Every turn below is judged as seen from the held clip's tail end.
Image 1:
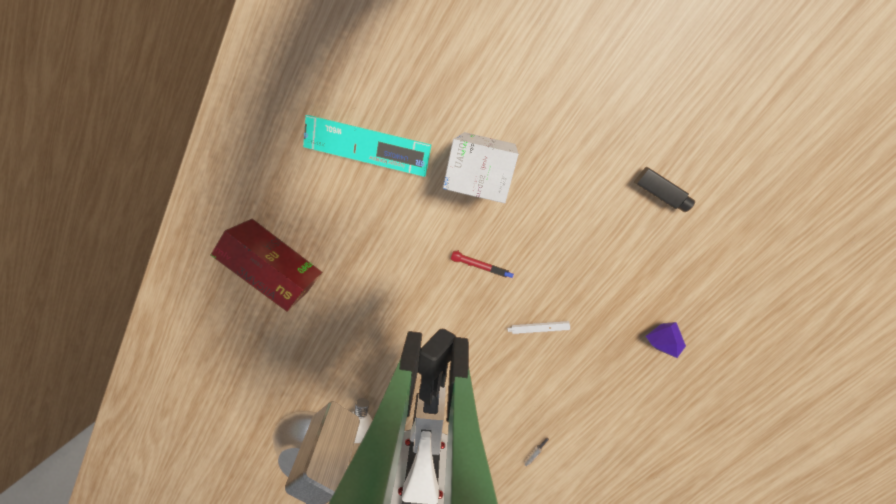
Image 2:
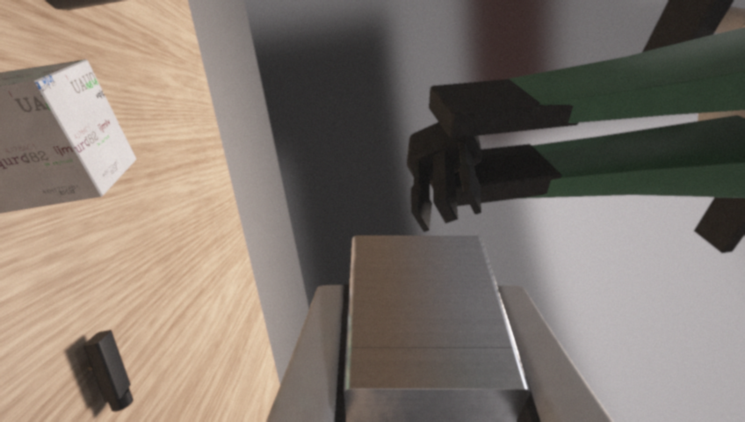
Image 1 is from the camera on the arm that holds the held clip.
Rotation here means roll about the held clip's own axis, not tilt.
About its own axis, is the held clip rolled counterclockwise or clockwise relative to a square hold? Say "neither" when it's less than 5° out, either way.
clockwise
